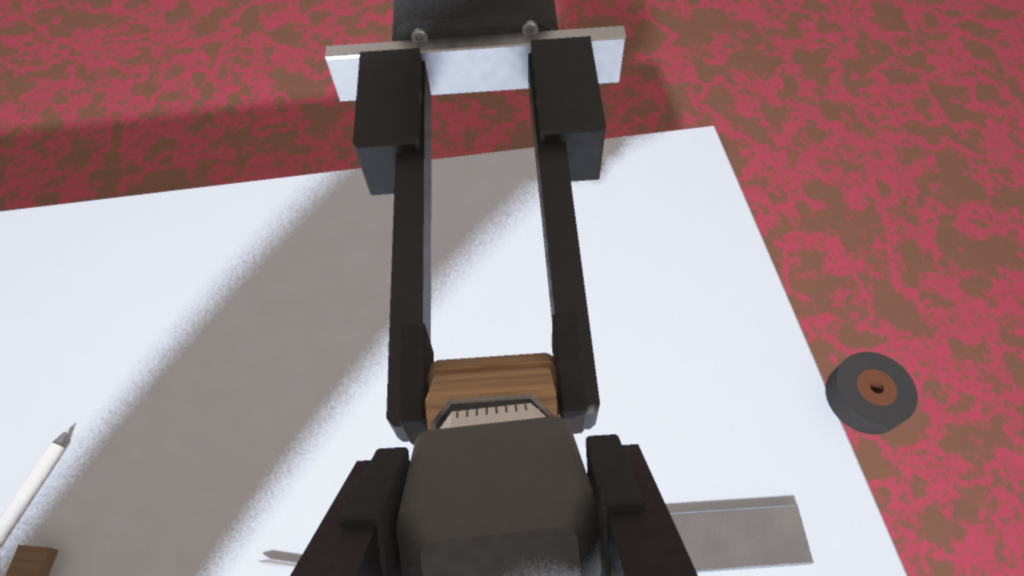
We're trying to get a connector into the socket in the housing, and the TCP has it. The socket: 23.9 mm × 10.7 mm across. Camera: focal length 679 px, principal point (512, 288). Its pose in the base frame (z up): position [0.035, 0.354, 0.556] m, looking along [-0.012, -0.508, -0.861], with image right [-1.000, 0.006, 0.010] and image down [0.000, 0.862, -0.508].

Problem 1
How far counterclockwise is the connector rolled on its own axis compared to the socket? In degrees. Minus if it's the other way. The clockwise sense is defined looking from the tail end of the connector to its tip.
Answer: 2
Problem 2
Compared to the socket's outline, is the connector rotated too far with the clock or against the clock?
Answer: against
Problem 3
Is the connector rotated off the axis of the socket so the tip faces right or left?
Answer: Left
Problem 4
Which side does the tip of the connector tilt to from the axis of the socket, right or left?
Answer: Left
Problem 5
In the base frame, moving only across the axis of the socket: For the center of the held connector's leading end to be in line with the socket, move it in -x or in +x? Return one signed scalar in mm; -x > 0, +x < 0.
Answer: 0
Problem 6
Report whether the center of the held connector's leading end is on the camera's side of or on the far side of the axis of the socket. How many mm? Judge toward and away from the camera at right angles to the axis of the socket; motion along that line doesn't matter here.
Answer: 0 mm
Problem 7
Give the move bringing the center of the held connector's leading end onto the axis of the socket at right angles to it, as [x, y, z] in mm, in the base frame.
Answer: [0.3, -0.1, 0.1]
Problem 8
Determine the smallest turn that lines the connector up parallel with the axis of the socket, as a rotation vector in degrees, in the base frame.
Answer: [1, 2, -1]
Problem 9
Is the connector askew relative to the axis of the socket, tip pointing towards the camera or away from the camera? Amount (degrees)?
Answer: 1 degree towards
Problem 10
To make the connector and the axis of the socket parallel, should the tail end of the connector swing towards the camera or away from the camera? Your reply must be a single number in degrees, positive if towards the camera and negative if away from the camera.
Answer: 1
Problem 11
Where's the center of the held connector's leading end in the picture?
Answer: (493, 429)
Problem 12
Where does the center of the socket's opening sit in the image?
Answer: (492, 425)
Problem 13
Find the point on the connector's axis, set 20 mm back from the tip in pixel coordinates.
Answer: (496, 474)
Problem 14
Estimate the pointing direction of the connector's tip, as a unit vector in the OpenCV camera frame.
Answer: [-0.05, -0.19, 0.98]
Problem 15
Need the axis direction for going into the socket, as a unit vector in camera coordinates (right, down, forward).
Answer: [-0.01, -0.17, 0.99]
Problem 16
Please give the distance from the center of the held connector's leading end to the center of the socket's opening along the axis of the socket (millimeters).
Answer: 2
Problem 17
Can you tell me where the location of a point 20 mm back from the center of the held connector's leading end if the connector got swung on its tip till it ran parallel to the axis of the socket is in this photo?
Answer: (492, 471)
